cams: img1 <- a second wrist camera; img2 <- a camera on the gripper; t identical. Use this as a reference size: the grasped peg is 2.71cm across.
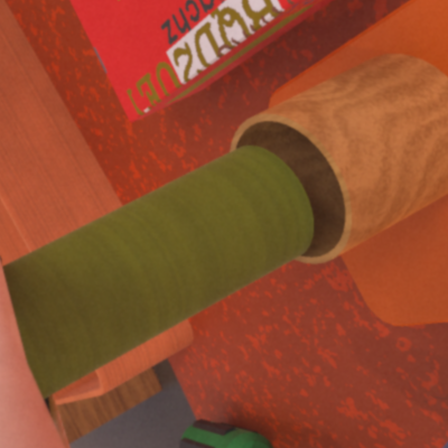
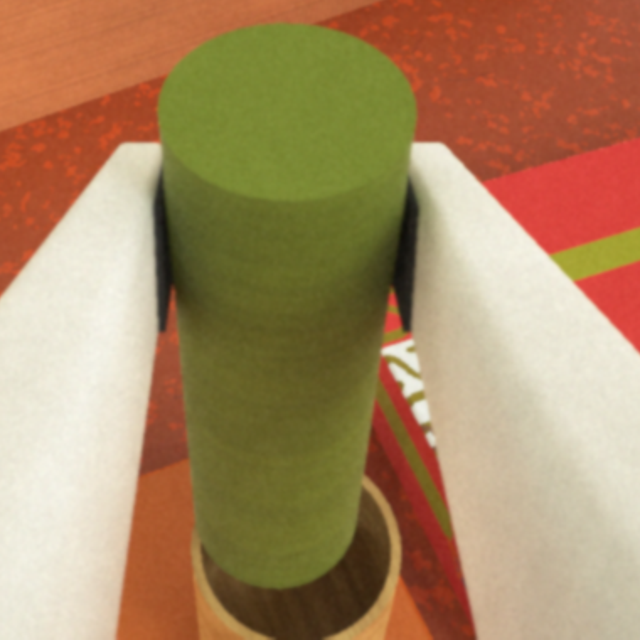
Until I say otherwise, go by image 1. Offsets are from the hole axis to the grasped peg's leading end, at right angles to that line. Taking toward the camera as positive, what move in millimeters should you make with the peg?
6.7 mm
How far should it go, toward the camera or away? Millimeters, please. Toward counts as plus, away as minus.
+6.7 mm
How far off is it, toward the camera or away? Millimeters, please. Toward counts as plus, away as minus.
-6.7 mm
